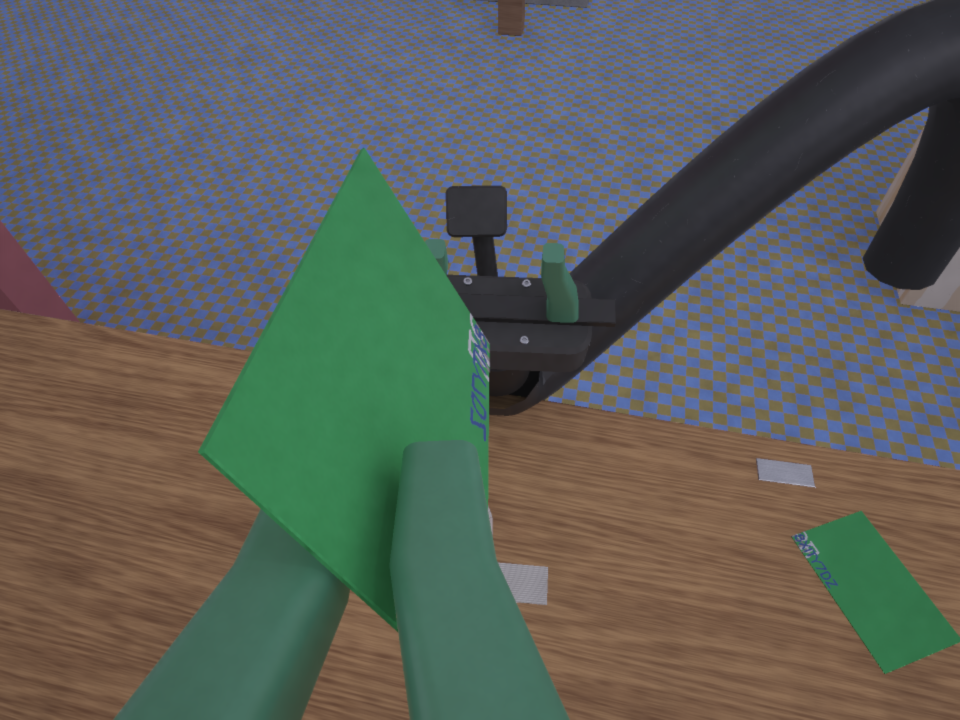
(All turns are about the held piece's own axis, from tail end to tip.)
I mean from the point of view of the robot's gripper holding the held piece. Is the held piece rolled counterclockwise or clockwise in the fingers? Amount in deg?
counterclockwise, 26 degrees
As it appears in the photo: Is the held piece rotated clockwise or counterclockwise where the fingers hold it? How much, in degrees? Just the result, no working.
counterclockwise, 26 degrees
